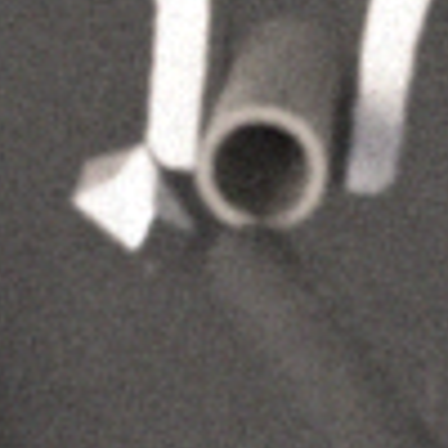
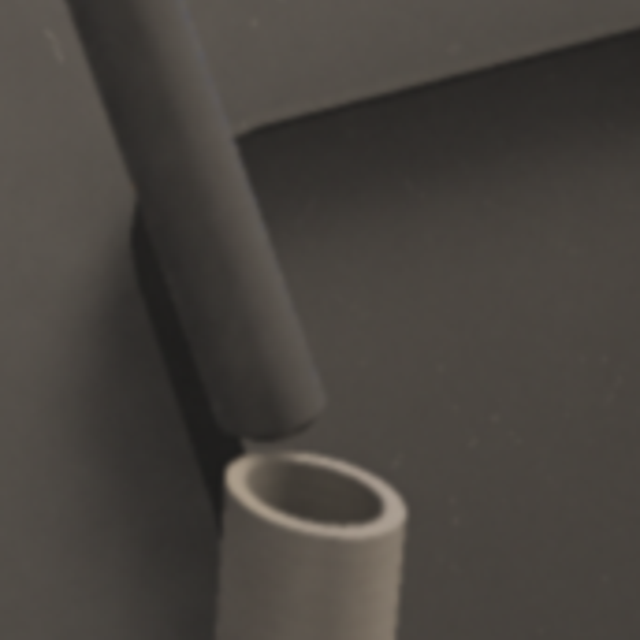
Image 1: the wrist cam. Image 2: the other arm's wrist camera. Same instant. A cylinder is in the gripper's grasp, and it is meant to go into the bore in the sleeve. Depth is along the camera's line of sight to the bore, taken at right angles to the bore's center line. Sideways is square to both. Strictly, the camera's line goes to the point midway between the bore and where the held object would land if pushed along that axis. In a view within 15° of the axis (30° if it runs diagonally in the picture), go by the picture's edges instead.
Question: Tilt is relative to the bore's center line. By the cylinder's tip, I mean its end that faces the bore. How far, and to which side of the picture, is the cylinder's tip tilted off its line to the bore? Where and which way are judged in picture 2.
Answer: 21° to the right
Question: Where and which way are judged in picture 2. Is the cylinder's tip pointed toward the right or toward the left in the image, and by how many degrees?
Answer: Toward the right, 21°
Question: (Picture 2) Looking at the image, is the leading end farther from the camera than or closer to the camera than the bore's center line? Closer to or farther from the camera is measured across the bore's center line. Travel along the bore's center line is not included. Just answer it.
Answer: farther
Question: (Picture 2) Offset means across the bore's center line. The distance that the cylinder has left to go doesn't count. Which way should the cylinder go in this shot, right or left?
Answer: It should go right.
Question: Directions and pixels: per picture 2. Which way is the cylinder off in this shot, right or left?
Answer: It's off to the left.
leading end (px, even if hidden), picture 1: [246, 258]
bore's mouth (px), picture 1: [260, 169]
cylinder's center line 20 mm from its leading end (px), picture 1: [305, 342]
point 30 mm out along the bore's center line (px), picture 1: [235, 256]
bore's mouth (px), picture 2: [313, 492]
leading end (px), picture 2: [275, 423]
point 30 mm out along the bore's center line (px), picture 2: [342, 119]
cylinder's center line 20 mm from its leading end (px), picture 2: [197, 206]
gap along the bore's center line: 0.1 cm
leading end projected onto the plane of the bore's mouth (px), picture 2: [274, 437]
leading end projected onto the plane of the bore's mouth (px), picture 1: [247, 254]
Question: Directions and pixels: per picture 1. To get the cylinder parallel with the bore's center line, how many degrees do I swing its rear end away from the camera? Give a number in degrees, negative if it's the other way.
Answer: -1
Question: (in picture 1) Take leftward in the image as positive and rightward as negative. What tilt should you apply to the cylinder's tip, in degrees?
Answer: -22°
